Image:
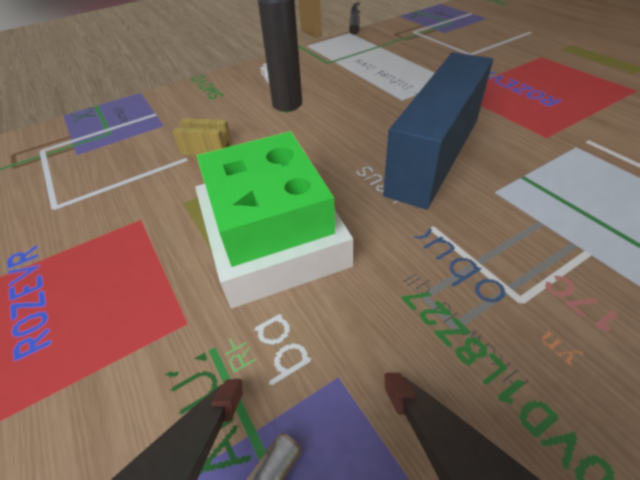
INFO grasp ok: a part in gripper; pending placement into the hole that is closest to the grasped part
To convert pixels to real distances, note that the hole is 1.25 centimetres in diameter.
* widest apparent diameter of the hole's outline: 26 px
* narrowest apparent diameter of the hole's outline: 17 px
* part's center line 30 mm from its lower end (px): (278, 21)
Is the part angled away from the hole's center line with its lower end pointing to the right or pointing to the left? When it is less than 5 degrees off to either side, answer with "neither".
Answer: neither
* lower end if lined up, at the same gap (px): (286, 104)
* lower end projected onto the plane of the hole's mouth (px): (297, 188)
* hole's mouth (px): (297, 186)
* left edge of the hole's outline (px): (284, 187)
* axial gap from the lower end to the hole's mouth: 40.7 mm
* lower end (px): (287, 106)
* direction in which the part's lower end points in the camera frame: [0.04, 0.69, 0.72]
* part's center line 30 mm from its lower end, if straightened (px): (276, 21)
